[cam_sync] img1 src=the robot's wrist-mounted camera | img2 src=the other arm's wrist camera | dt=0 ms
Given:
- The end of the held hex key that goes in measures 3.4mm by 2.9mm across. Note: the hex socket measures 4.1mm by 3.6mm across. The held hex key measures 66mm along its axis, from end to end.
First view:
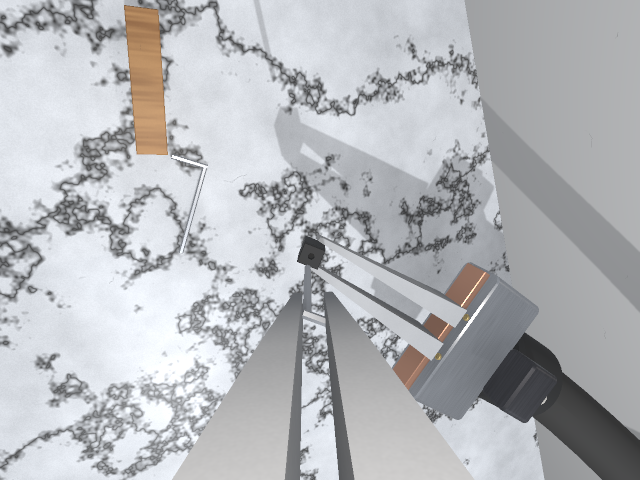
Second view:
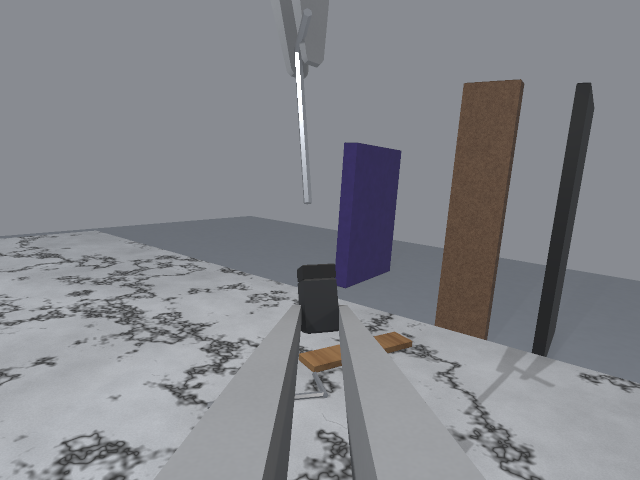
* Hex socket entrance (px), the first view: (311, 256)
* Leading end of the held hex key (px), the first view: (307, 267)
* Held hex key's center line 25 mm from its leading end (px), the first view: (307, 282)
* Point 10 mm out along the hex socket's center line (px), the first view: (310, 260)
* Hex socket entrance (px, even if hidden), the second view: (315, 266)
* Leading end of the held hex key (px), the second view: (307, 203)
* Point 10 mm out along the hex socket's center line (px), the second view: (313, 239)
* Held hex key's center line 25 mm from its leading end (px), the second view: (303, 141)
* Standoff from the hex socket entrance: 25 mm
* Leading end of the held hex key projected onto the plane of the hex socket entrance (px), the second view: (312, 266)
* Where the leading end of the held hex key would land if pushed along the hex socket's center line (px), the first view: (308, 257)
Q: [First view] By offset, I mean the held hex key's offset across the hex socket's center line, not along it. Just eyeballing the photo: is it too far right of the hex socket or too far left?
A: It's too far left.
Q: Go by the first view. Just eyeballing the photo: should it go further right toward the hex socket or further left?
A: It should go further right.
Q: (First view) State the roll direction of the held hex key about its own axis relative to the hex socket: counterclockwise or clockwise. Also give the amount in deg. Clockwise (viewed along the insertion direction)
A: Can't tell exactly from this view: probably between 28.0° clockwise and 11.0° counterclockwise. A closer look or another angle would help.
